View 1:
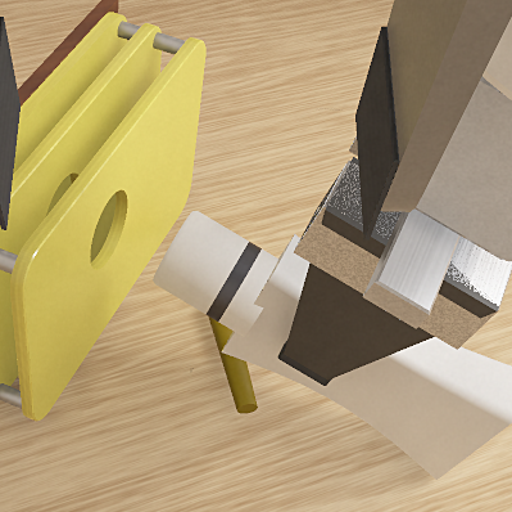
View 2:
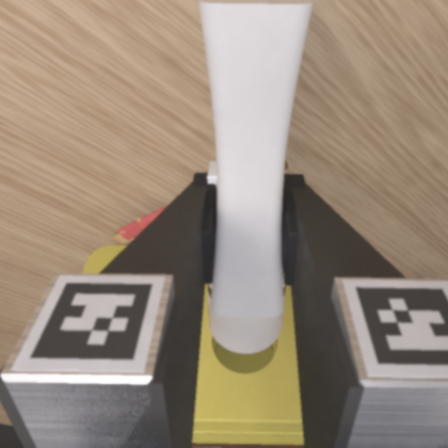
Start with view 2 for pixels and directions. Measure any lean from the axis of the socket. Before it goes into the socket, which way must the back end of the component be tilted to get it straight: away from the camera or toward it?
The back end must be tilted 15° toward the camera.

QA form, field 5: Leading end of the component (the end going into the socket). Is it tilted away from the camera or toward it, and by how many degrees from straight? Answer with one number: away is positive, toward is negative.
-15°

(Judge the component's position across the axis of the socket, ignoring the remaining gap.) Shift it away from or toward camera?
Away

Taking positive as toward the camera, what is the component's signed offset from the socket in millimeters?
+3 mm

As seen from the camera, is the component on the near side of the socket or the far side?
near
